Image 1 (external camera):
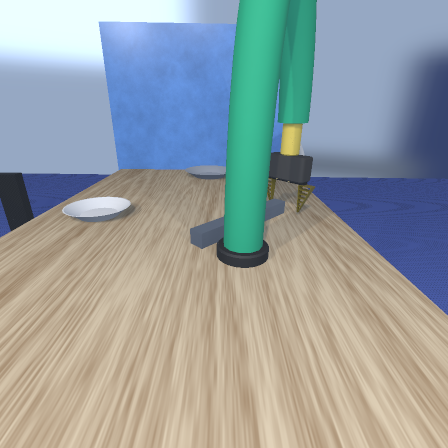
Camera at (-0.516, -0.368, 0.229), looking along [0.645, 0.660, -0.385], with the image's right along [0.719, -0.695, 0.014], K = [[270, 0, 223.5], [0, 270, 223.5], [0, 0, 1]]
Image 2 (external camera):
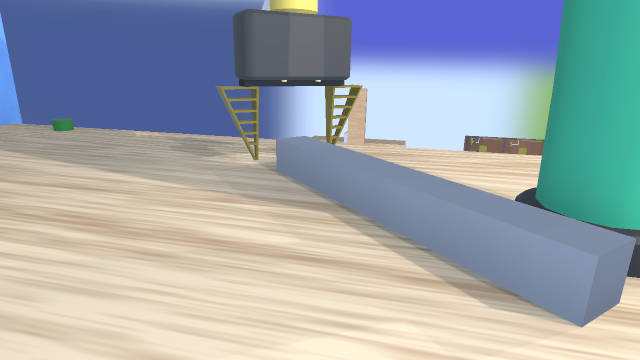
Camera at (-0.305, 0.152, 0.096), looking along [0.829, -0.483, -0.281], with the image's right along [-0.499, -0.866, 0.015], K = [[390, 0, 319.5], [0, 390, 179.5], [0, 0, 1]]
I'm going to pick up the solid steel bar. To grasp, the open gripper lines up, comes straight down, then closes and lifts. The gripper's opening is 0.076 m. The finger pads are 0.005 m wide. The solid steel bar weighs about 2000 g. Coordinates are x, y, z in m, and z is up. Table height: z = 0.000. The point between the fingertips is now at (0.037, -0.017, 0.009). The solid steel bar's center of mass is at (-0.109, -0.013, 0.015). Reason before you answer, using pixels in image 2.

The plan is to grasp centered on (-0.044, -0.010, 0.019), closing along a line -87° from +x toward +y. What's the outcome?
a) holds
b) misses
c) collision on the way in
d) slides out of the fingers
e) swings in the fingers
Open fingertips: (290, 171) and (367, 159)
Their height above the table: 0.019 m
Way in: clear.
The fingers overlap it by 0.011 m from their tips.
Width at the pads: 0.031 m
Once gripped, the pads press on it head-on.
Weight: about 2000 g
Center of mass: (384, 190), 0.064 m horizontally from the middle of where it's gripped
That's more twist than the pads can resist.
Answer: e
